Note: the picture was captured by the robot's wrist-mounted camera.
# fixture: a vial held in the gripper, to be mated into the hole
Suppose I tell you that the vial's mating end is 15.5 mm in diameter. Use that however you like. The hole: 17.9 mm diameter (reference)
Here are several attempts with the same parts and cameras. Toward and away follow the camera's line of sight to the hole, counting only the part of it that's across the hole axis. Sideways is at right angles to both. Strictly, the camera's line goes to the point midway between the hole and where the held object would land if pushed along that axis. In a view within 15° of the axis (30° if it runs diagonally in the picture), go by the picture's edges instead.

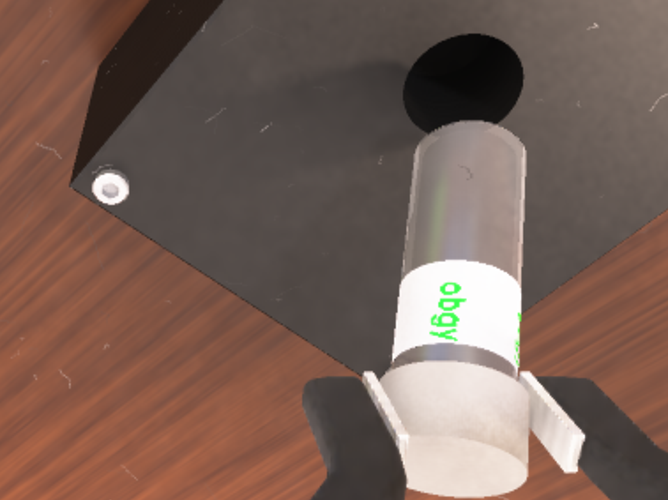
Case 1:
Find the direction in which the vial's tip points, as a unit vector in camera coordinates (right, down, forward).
[0.24, -0.85, 0.47]

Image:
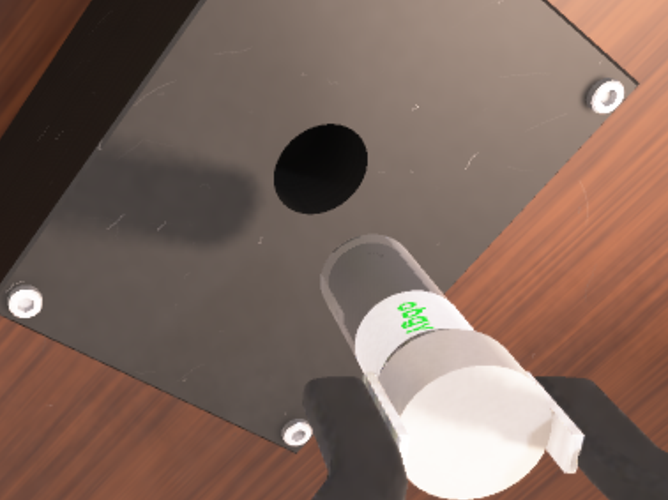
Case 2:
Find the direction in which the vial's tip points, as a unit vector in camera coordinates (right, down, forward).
[0.00, -0.41, 0.91]

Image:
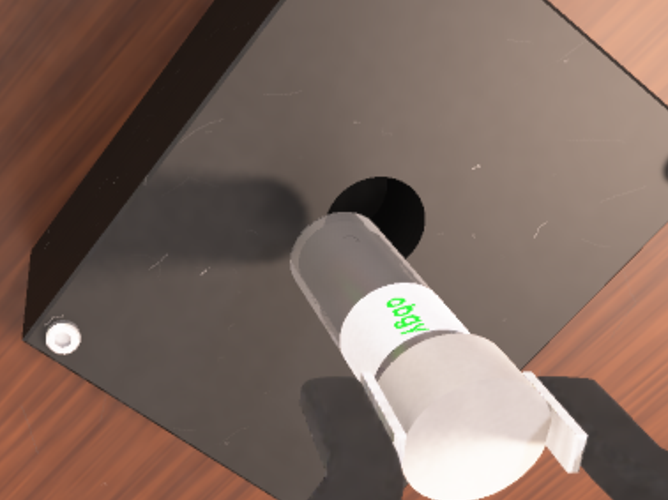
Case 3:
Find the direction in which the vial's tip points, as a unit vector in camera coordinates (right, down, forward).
[-0.13, -0.50, 0.85]

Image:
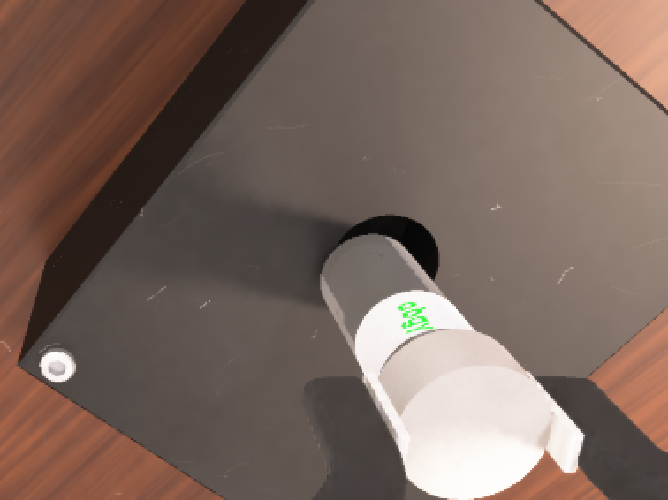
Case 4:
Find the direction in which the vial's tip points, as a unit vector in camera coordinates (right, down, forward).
[0.00, -0.41, 0.91]

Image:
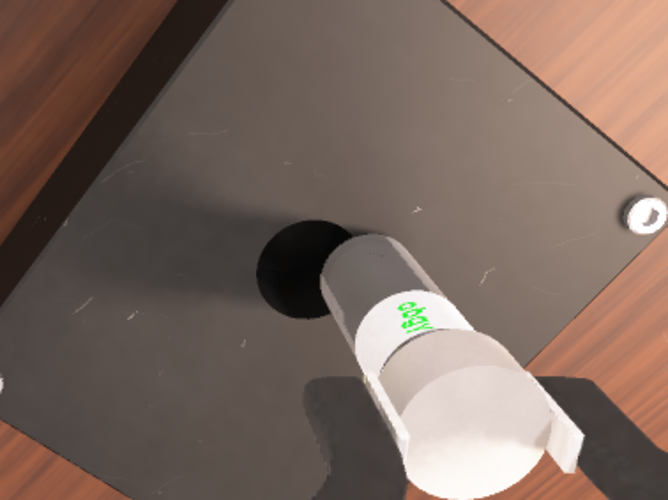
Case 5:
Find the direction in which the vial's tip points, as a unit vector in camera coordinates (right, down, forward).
[0.00, -0.41, 0.91]

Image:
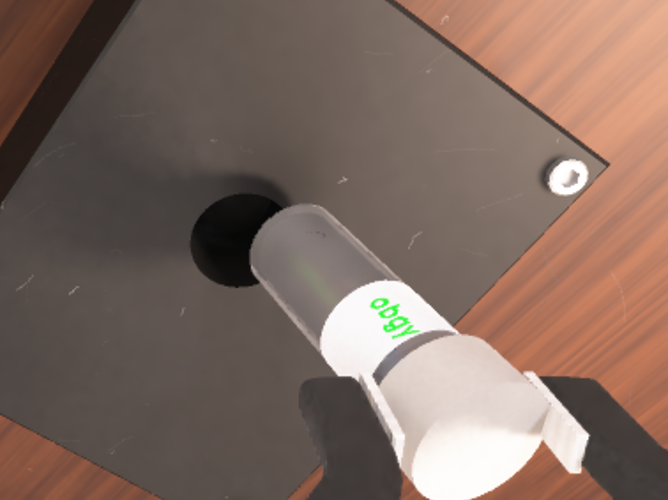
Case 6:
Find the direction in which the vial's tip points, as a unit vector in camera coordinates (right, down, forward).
[-0.29, -0.53, 0.79]

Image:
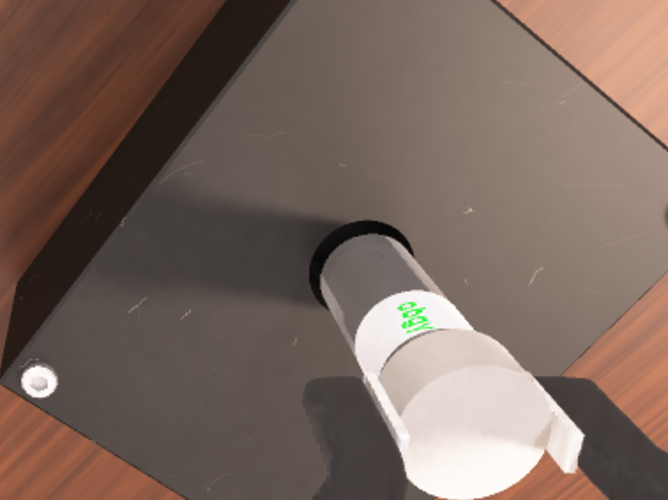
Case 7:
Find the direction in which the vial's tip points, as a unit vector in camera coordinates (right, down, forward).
[0.00, -0.41, 0.91]

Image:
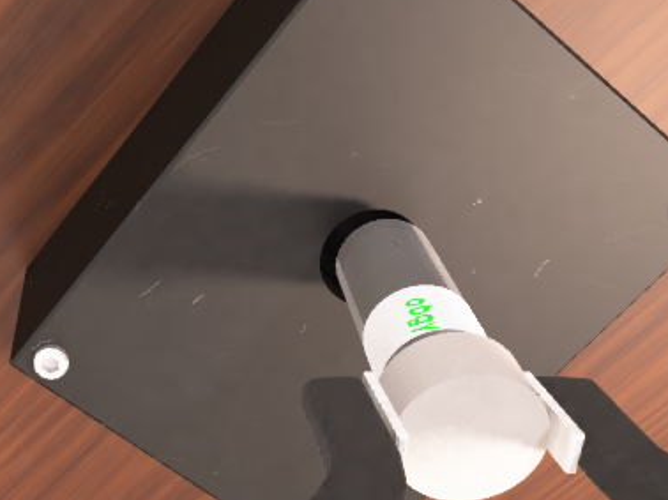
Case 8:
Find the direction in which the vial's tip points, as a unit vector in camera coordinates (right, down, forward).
[0.05, -0.48, 0.88]
